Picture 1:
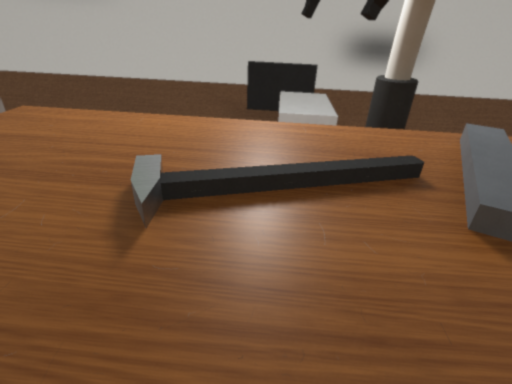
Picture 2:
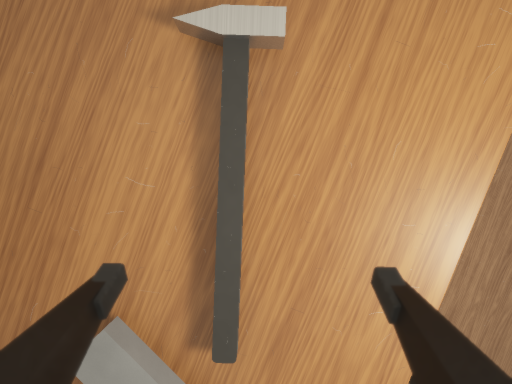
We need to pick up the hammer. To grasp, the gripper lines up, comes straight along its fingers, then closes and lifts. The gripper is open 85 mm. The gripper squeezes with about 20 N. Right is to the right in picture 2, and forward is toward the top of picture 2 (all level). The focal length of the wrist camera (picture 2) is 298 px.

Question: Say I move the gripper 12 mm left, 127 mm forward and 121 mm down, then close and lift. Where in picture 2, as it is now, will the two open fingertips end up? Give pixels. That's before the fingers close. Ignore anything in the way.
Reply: (180, 51) and (295, 52)

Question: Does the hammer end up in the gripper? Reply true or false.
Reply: true

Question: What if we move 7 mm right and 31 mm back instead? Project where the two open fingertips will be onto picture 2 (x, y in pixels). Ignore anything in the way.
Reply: (149, 358) and (392, 362)

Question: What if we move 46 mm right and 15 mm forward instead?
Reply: (259, 229) and (507, 232)
